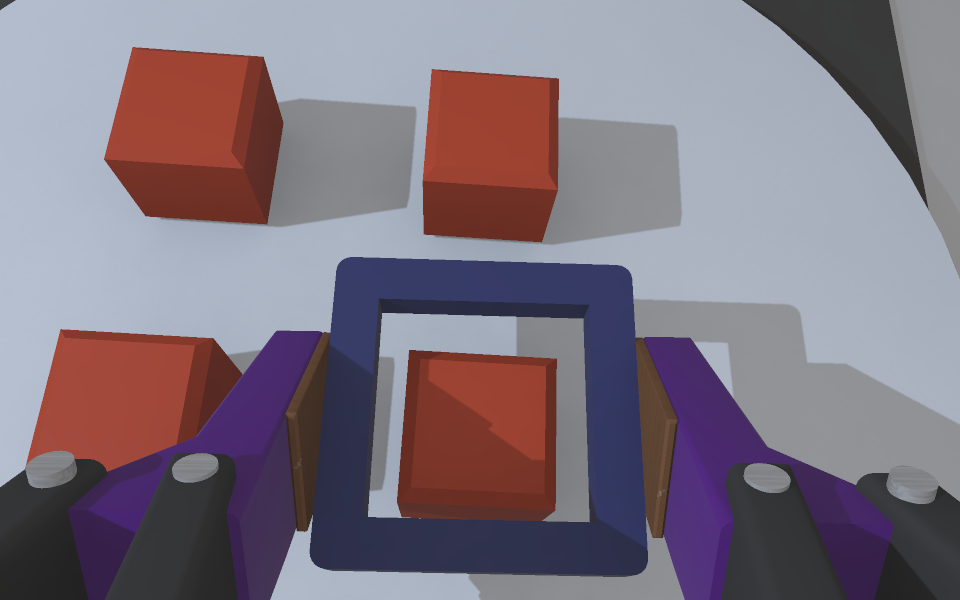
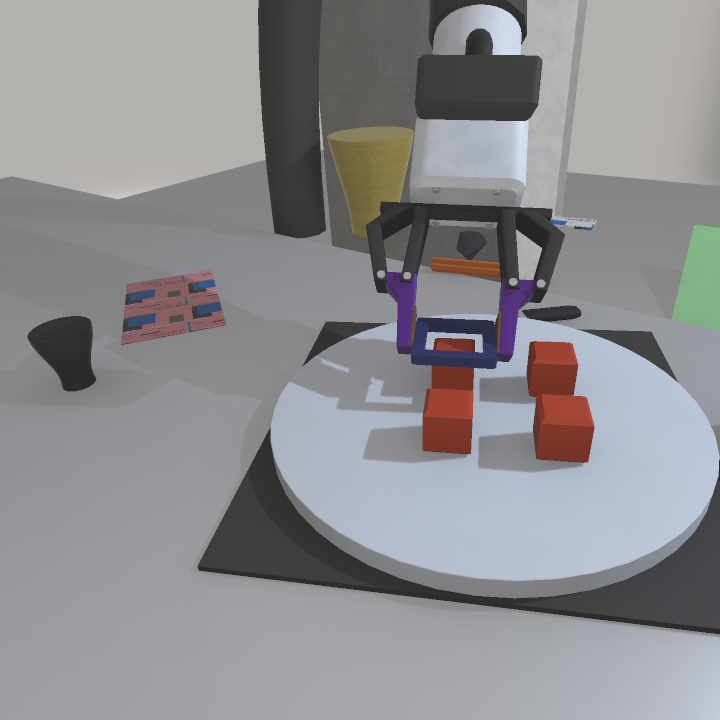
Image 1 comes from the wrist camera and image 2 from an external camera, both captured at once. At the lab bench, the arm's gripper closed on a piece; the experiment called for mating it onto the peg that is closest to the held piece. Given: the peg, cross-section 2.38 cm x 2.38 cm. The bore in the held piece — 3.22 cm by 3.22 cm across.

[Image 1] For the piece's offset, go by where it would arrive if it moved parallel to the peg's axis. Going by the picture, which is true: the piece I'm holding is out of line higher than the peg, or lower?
higher
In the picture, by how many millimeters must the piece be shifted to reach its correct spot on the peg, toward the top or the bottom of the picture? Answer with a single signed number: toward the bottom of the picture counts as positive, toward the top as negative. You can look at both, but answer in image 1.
+1.3 mm
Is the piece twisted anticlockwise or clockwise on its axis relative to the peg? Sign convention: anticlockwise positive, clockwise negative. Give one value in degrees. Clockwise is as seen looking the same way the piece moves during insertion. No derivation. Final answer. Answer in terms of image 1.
1
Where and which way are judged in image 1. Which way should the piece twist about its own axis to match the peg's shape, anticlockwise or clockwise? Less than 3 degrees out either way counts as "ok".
ok
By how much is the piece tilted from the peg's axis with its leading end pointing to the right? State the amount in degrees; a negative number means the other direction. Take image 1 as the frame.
2
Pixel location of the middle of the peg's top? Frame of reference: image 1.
(480, 424)
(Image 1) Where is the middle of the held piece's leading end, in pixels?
(481, 414)
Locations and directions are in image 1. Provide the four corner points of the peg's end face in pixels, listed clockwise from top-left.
(420, 358), (546, 366), (544, 494), (410, 487)
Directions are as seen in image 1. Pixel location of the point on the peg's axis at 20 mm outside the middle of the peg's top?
(490, 391)
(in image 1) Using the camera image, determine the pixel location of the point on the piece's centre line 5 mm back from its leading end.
(482, 406)
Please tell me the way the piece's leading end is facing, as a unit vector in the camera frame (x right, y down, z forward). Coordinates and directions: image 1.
[-0.03, 0.37, 0.93]
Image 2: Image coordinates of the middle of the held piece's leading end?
(454, 346)
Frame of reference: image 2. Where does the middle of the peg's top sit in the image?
(454, 346)
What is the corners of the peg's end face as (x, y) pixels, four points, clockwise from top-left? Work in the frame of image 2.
(437, 337), (471, 338), (471, 355), (435, 354)
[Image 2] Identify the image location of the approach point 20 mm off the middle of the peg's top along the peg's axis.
(454, 315)
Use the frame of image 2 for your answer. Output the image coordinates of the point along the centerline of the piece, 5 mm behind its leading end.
(454, 338)
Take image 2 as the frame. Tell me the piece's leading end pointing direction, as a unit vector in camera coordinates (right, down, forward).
[0.03, 0.86, 0.51]
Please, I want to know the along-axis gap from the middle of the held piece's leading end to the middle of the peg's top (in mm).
0.8
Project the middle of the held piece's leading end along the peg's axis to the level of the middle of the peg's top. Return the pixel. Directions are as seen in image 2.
(454, 347)
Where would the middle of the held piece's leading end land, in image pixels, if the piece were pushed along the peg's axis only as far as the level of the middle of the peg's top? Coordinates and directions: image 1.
(480, 416)
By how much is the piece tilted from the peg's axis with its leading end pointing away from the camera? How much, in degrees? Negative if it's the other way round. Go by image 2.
0
